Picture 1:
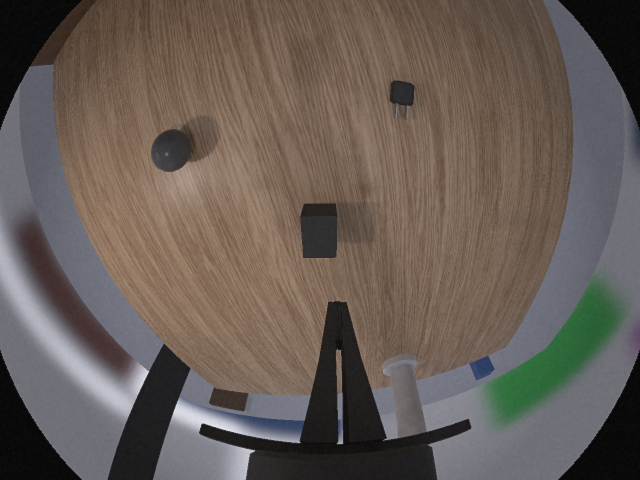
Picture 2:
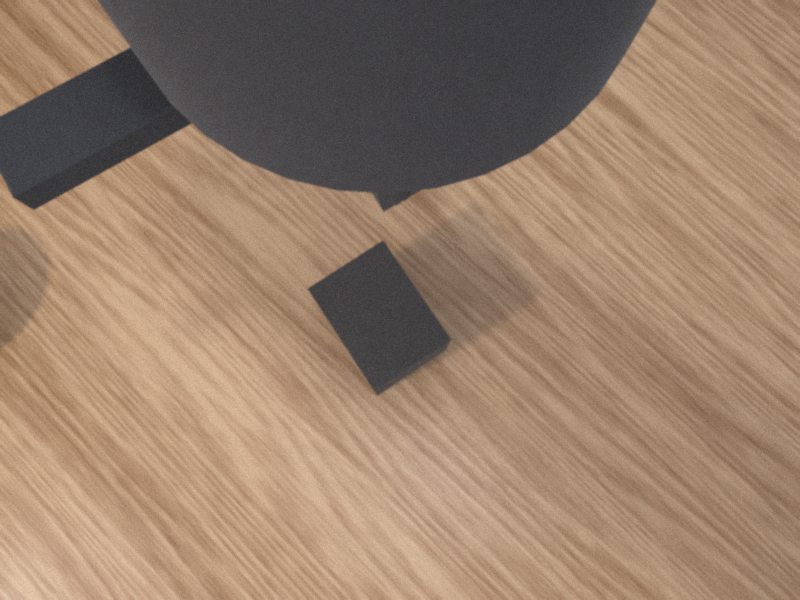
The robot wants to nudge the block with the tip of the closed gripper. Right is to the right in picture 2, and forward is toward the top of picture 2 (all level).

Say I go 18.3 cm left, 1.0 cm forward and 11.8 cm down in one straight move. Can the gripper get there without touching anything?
Yes.
